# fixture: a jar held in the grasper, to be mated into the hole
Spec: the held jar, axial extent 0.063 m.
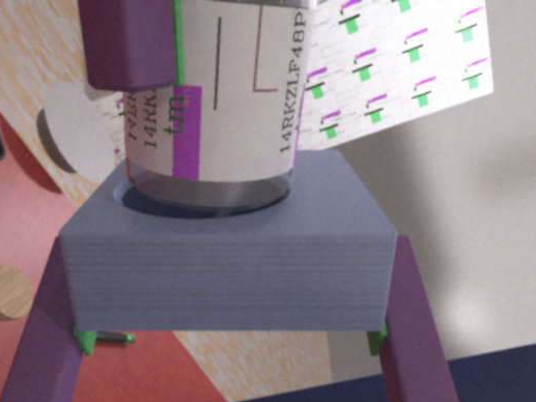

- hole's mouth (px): (203, 186)
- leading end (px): (210, 181)
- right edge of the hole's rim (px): (282, 184)
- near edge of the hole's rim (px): (203, 215)
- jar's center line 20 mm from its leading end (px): (214, 100)
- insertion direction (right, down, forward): [0.00, 0.90, 0.43]
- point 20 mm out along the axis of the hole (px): (200, 108)
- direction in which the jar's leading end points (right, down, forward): [-0.08, 0.88, 0.47]
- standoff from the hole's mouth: 2.8 mm
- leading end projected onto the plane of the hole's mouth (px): (210, 191)
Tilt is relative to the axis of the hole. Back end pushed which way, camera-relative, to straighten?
Away from the camera.
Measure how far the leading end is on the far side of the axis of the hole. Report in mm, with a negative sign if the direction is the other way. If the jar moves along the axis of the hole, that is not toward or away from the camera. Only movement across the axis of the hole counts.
-4.6
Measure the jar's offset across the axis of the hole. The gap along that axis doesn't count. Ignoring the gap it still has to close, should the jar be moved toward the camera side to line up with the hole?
No
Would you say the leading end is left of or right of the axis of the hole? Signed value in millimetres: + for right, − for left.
1.8
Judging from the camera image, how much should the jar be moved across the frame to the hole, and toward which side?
1.8 mm toward the left
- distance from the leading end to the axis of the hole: 5.0 mm
